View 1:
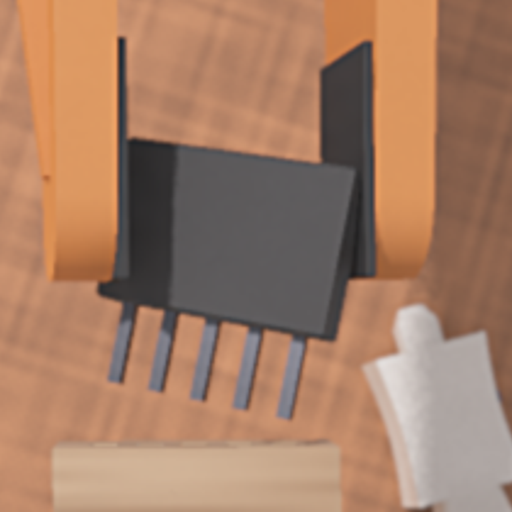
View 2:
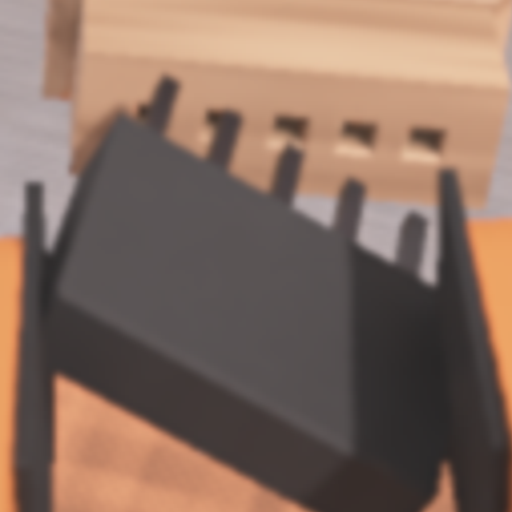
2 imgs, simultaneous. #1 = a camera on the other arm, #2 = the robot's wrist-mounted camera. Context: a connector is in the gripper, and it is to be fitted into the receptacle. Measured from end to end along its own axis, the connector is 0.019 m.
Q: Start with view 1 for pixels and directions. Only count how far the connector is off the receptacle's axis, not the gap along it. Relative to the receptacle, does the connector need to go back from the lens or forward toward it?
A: Back from the lens, 1 mm.

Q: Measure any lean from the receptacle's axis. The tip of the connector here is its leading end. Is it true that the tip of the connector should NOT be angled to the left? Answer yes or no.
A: yes

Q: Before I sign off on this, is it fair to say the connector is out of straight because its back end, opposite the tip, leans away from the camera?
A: Yes
